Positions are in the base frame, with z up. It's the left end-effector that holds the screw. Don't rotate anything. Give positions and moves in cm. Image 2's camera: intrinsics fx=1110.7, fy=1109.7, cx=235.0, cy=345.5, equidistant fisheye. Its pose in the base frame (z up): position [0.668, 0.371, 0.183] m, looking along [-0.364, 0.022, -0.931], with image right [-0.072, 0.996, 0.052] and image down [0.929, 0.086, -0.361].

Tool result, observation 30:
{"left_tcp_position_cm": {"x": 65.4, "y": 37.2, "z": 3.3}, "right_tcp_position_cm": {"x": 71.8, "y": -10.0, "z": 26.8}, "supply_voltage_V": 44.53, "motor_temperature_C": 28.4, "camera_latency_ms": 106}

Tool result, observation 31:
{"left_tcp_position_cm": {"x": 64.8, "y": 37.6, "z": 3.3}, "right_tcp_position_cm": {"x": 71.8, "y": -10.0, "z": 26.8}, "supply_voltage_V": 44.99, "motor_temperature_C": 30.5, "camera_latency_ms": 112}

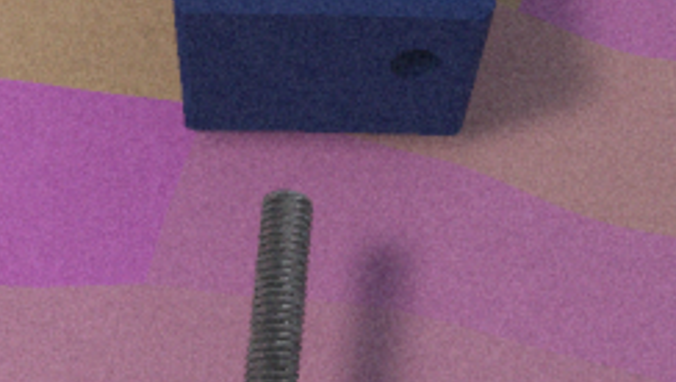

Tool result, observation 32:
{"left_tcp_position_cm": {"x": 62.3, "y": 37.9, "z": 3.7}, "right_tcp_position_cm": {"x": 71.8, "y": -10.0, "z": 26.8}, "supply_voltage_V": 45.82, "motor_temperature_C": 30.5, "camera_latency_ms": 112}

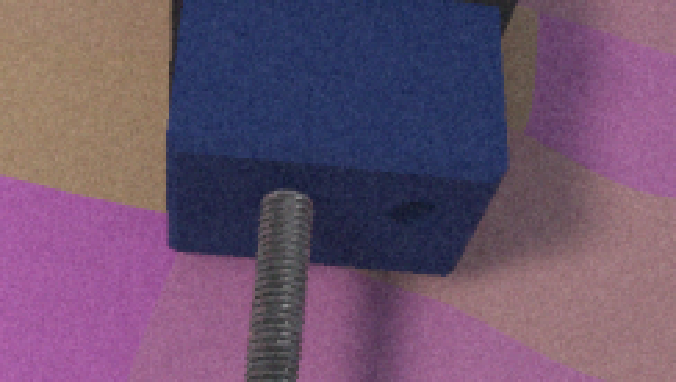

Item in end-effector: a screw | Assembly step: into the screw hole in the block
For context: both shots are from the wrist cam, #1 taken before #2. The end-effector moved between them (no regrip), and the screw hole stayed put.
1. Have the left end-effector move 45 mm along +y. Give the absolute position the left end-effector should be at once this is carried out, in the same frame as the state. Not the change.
{"x": 62.3, "y": 42.4, "z": 3.7}
